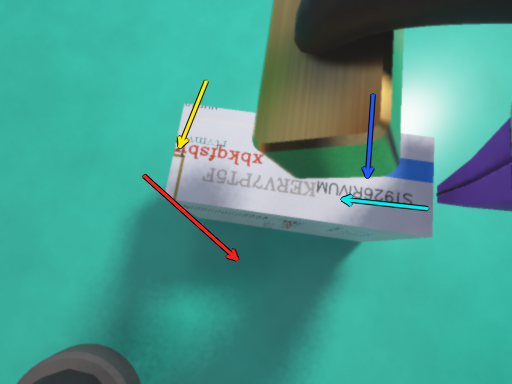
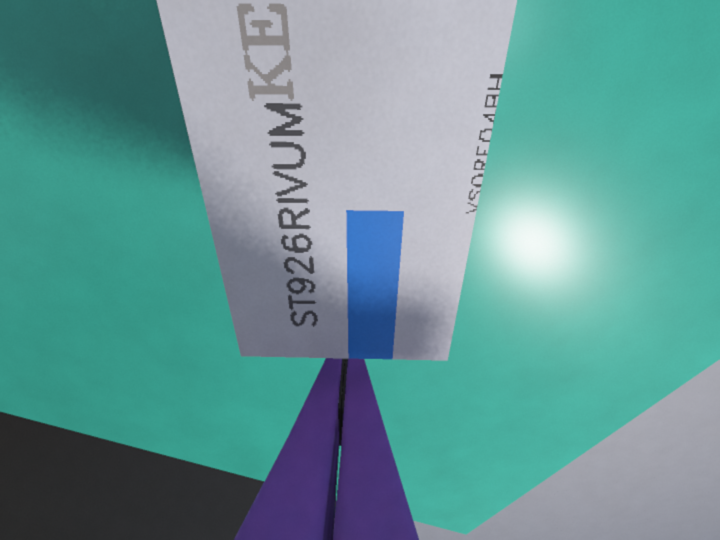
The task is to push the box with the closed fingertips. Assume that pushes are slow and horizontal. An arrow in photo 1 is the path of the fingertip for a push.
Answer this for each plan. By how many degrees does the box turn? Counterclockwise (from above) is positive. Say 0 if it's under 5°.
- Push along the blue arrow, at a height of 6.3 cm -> -18
